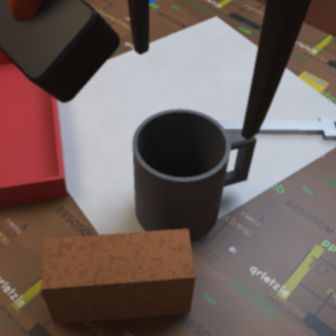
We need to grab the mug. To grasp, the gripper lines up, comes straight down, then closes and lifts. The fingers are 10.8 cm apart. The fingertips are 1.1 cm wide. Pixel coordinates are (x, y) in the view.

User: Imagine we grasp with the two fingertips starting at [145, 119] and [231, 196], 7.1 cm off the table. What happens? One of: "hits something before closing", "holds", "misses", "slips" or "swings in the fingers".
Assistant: holds
